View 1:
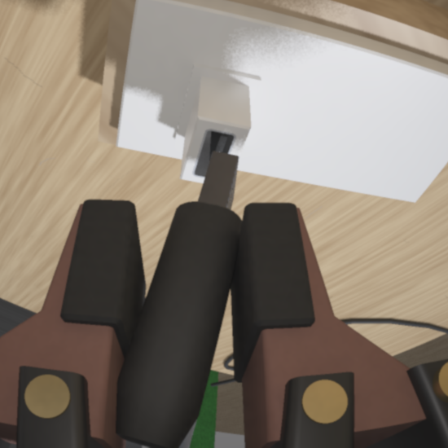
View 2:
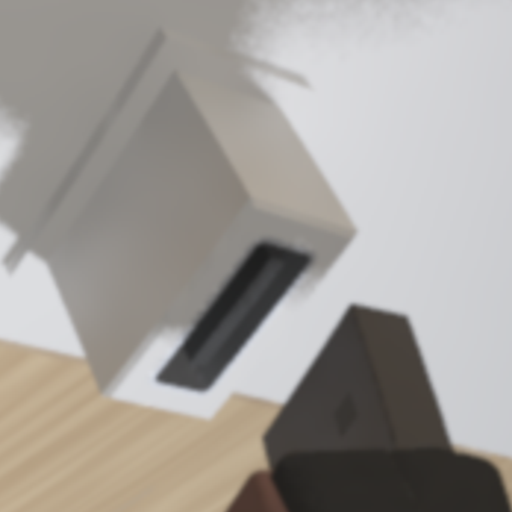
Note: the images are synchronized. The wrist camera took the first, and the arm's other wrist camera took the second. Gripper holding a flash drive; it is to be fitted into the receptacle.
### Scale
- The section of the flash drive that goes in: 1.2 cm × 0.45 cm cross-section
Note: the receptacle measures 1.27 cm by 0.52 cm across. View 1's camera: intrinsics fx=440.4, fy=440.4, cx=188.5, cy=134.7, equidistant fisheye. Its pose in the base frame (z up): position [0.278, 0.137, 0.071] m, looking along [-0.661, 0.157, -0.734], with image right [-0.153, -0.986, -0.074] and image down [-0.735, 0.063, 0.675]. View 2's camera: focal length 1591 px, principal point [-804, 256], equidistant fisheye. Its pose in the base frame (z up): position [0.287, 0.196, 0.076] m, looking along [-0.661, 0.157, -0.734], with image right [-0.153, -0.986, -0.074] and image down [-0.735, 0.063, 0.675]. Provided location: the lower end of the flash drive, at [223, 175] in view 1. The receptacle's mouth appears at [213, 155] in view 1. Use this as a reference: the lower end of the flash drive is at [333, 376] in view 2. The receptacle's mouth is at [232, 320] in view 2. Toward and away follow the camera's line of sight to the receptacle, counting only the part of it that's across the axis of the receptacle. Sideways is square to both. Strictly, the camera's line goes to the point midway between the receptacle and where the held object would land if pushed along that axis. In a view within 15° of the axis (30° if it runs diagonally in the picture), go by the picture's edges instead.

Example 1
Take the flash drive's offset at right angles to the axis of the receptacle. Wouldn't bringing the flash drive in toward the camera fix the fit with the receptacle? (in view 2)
No
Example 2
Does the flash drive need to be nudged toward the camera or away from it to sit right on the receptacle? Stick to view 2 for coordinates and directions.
Away from it
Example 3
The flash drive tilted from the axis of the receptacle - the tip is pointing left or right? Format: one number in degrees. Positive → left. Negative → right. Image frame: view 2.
-8.5
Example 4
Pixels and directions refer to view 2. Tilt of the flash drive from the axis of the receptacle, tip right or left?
Right
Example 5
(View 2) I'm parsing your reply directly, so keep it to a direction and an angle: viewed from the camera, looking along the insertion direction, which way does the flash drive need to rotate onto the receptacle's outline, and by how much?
clockwise 11.0°
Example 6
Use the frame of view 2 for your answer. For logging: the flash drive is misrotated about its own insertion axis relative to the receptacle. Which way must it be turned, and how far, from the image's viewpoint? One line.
clockwise 11.0 degrees
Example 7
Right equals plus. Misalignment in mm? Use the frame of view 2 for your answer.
4.1 mm
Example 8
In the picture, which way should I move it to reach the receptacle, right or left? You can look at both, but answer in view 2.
left
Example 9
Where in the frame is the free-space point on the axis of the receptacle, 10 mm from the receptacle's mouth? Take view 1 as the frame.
[211, 195]
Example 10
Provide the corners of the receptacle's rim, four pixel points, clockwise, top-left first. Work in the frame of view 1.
[207, 129], [235, 135], [218, 179], [193, 174]
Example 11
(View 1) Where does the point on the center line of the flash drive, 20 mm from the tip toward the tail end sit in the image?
[196, 275]
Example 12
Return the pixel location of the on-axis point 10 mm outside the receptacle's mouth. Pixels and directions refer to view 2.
[289, 439]
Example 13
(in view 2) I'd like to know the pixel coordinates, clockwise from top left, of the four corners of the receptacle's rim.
[259, 239], [314, 256], [206, 393], [150, 381]
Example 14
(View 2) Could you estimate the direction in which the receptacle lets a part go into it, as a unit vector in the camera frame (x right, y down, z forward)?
[0.07, -0.67, 0.73]
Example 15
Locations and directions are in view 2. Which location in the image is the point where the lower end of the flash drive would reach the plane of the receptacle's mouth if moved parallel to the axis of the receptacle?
[280, 277]
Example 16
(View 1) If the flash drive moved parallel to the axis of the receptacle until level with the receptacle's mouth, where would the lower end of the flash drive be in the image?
[224, 142]
